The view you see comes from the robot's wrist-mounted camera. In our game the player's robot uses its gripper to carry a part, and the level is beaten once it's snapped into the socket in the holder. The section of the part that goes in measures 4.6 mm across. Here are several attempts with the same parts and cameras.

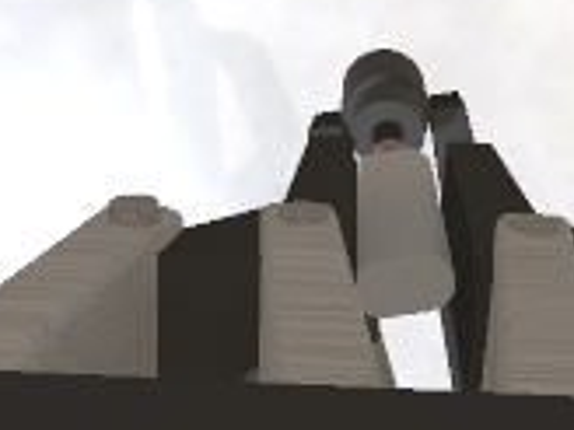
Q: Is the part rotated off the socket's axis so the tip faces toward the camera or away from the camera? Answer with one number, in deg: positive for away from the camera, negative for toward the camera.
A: 0.0
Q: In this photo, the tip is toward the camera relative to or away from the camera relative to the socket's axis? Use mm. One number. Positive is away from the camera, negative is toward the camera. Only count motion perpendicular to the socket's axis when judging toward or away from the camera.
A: 0
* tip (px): (390, 154)
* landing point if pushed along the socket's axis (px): (388, 135)
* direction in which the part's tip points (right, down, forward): [-0.01, -0.34, 0.94]

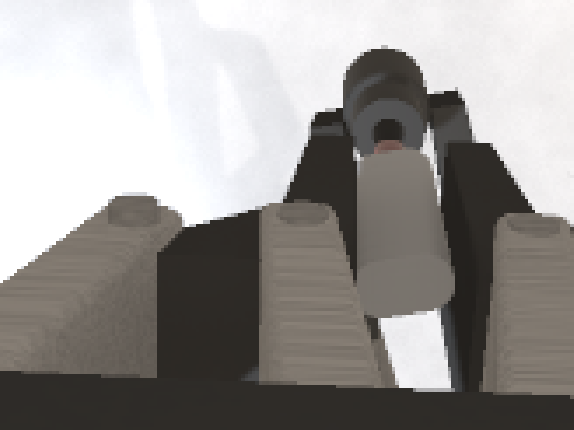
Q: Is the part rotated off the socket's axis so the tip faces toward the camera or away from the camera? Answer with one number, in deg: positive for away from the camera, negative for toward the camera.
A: 0.0
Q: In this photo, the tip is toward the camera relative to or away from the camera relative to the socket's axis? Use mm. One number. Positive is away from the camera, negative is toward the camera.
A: 0
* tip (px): (390, 154)
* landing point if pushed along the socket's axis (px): (388, 133)
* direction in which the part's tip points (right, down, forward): [0.00, -0.34, 0.94]

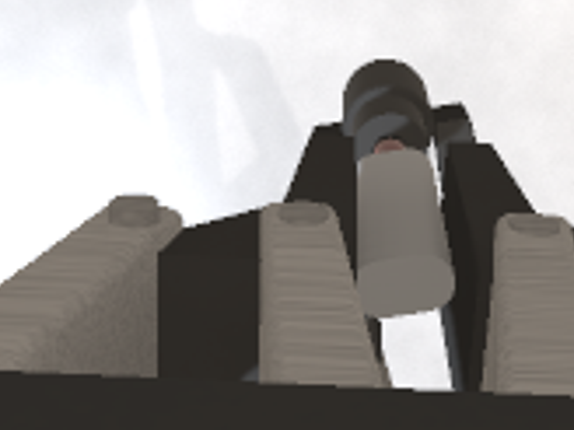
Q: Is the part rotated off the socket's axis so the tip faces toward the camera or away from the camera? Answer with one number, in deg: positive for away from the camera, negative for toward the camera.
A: 0.0
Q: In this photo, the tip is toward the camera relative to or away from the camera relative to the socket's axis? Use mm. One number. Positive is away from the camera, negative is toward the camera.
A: 0
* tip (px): (390, 154)
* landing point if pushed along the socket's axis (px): (390, 150)
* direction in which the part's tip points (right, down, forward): [0.00, -0.34, 0.94]

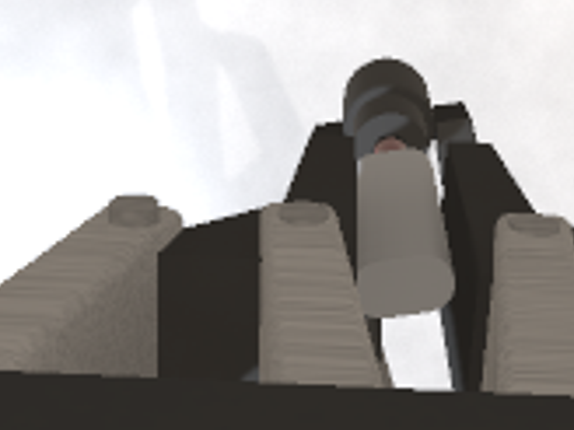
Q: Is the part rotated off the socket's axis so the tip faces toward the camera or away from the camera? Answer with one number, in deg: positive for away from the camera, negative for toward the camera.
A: 0.0
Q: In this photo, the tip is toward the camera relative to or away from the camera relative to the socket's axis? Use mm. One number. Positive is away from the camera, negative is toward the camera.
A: 0
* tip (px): (390, 153)
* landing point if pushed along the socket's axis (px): (390, 150)
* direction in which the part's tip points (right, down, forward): [0.00, -0.35, 0.94]

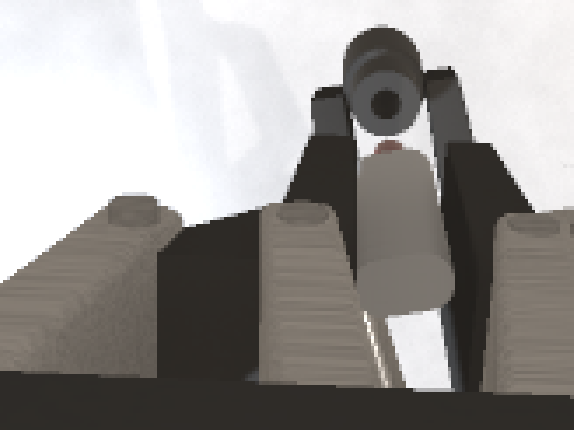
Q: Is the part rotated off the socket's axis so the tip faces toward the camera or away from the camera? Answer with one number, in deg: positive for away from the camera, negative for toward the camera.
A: 0.0
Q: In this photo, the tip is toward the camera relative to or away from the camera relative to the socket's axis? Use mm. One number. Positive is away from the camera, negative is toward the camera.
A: +1
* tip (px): (390, 154)
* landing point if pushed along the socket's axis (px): (385, 112)
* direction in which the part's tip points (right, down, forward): [-0.01, -0.34, 0.94]

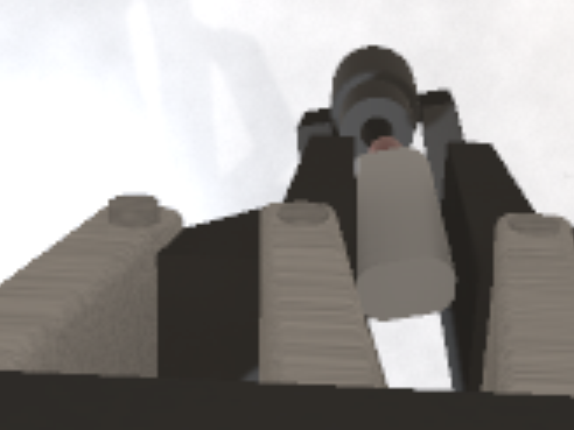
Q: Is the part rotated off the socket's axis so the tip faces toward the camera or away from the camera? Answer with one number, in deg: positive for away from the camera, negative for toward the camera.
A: -1.1
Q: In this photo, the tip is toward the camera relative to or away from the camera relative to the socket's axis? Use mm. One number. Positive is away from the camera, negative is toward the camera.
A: +1
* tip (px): (386, 151)
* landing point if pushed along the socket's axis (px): (384, 136)
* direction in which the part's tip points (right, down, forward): [-0.02, -0.36, 0.93]

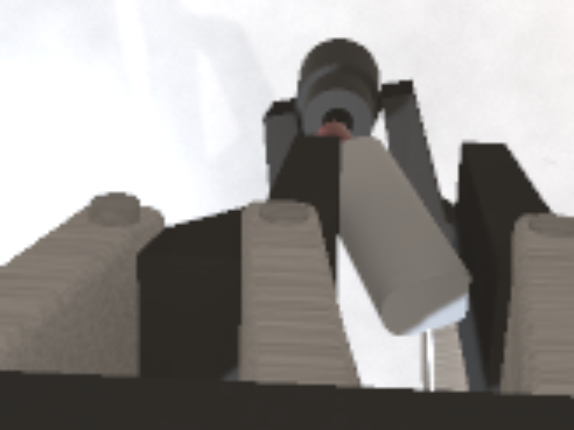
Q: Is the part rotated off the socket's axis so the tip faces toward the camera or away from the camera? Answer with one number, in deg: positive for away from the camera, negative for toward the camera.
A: -6.2
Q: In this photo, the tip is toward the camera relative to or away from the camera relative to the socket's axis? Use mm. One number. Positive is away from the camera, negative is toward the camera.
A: -3
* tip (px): (332, 135)
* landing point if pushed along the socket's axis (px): (333, 102)
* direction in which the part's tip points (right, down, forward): [-0.26, -0.45, 0.85]

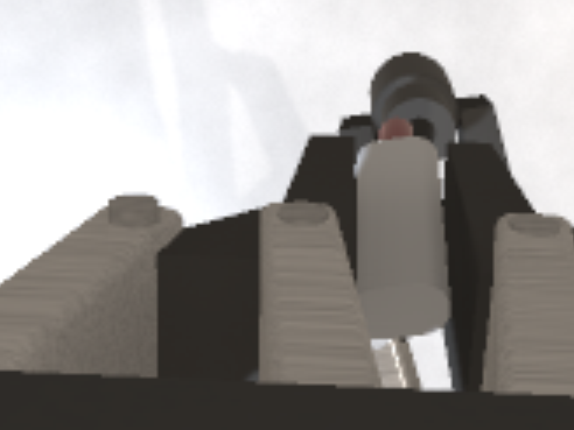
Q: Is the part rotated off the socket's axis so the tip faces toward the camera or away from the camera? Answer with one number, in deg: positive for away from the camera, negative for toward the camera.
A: -10.2
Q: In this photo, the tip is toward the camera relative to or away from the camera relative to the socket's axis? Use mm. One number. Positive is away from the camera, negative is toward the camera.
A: -4
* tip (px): (396, 131)
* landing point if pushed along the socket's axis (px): (393, 112)
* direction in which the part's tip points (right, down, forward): [0.03, -0.48, 0.87]
